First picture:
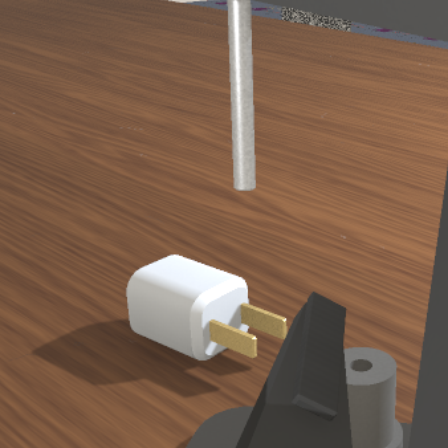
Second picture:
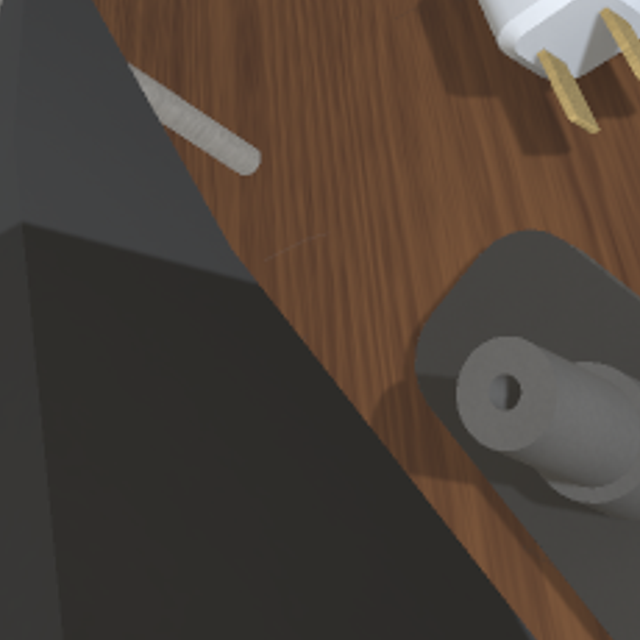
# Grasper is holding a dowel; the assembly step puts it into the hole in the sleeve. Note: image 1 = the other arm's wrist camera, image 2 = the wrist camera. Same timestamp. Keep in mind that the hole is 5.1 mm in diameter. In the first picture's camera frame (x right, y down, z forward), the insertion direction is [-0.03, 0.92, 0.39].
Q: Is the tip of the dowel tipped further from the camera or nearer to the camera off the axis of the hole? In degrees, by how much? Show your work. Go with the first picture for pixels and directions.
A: Tip at [244, 188]
30 mm back along its center line: [240, 43]
If it were straight, that would be at [238, 45]
The difference has a component of 2.7 px further from the camera
At about 0.96 px/mm, that's 2.7 / 0.96 = 2.8 mm
Its rear end leans asin(2.8 / 30) = 5° that way, so its tip points nearer to the camera
=> Nearer, 5 degrees

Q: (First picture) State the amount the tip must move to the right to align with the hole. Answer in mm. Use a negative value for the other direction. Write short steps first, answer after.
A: Tip at [244, 188], hole at [361, 365]
Gap along the axis ≈ 36.9 mm
Pushed straight in, it lands at [251, 340]
Its miss has a component of 108.8 px to the left
Scale that way ≈ 4.49 px/mm
Offset = 108.8 / 4.49 = 24.2 mm
=> 24.2

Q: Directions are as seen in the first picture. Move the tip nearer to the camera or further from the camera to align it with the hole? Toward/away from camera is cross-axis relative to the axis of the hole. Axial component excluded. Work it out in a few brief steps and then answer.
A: The first picture: tip at [244, 188], hole at [361, 365]
The second picture: tip at [251, 163], hole at [504, 392]
Let g be the gap along the axis, d the offset away from the first picture's camera, and s the offset to the right in the first picture
s ≈ -24.2 mm
In the first picture it looks 36.7 mm out along the axis: 0.85 g + 0.53 d + 0.04 s = 36.7
In the second picture it looks -15.0 mm across the axis (down is positive): -0.99 d + 0.12 s = -15.0
Solving: g = 36.7 mm, d = 12.2 mm
=> Nearer
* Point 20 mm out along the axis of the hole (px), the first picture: [362, 283]
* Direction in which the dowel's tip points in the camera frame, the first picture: [-0.03, 0.95, 0.31]
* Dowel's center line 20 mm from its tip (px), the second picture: [152, 98]
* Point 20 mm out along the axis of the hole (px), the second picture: [403, 345]
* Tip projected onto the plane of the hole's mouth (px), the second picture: [422, 251]
